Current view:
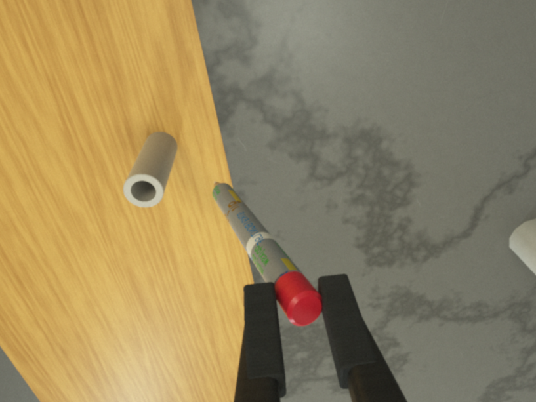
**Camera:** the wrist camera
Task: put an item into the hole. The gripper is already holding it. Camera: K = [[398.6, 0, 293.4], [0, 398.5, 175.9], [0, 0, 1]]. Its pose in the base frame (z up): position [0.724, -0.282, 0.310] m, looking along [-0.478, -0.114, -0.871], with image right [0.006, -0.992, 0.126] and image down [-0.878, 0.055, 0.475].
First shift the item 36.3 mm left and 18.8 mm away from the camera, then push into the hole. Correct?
No. Swing the item's rear end 10° left and 16° away from the camera, pivoting on its leading end. Then make that move, and guide it straight in.

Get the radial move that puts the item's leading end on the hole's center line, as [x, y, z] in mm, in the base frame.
[-5.9, 40.4, 0.0]

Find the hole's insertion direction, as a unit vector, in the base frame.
[0.00, 0.00, -1.00]

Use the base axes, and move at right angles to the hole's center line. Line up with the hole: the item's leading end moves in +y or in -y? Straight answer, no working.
+y

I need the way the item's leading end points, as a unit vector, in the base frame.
[-0.21, 0.25, -0.95]
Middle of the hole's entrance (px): (143, 191)
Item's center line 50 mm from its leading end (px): (236, 212)
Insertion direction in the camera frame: [-0.13, -0.47, 0.87]
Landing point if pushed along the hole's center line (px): (215, 178)
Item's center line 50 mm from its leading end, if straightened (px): (209, 236)
